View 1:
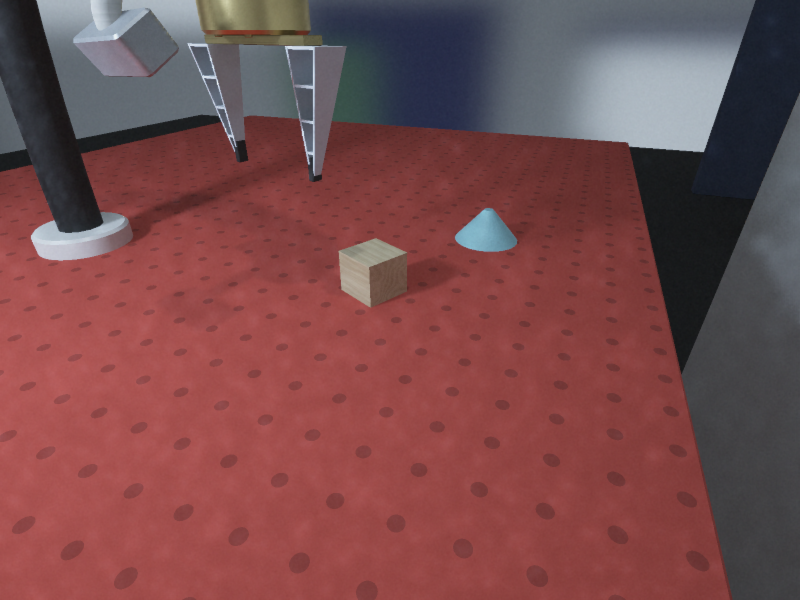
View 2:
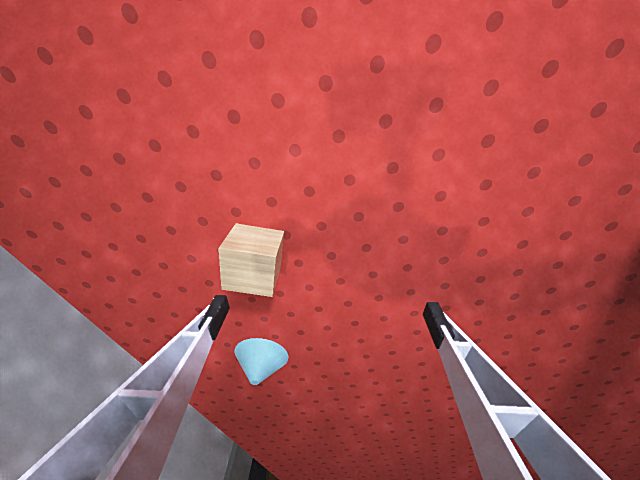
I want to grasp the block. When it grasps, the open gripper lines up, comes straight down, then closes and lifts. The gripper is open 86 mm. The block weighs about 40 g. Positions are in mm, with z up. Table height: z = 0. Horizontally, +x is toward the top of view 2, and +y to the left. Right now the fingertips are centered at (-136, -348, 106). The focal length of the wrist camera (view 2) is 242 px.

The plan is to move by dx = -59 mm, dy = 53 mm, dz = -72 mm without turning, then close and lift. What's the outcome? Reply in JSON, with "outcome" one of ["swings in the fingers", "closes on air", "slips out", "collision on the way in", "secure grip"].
{"outcome": "secure grip"}

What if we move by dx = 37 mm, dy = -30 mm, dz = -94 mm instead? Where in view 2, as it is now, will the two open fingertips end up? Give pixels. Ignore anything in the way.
(310, 162) and (436, 165)
